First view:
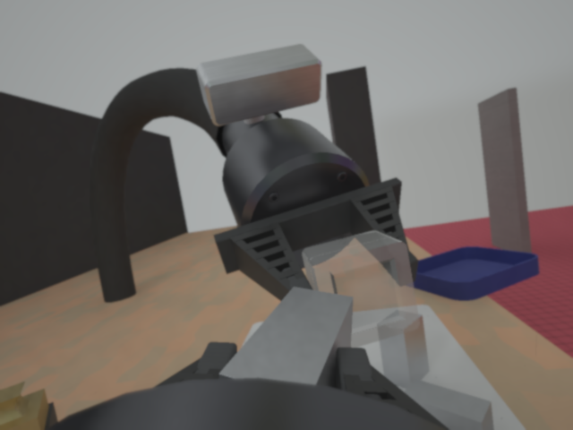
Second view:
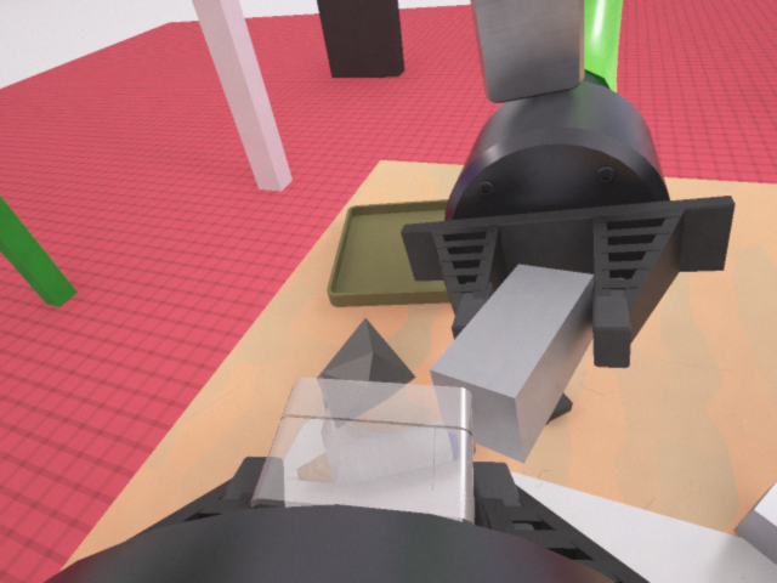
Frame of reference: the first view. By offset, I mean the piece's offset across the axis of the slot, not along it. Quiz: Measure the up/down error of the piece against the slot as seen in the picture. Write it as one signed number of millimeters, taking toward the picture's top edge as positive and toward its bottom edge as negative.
-4 mm

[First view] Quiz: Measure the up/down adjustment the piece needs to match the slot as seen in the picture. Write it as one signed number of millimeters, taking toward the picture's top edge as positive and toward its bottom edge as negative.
+4 mm

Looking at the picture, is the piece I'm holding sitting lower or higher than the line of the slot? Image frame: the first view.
lower

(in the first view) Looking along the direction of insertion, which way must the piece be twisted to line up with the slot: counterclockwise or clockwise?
counterclockwise

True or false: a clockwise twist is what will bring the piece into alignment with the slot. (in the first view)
False

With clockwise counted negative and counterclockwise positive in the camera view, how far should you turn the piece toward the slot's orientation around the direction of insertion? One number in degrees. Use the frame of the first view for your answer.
+14°

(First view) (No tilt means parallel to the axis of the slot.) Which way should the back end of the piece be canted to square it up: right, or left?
It should be canted right.

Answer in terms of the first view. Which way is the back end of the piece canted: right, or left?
It's canted left.

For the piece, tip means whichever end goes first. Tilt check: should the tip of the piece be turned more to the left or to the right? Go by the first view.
left

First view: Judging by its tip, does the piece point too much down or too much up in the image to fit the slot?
up

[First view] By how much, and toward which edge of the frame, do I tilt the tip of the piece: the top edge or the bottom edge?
5° toward the bottom edge

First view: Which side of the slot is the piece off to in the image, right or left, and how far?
Left, 19 mm

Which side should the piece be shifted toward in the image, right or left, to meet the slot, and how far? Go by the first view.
Right, 19 mm
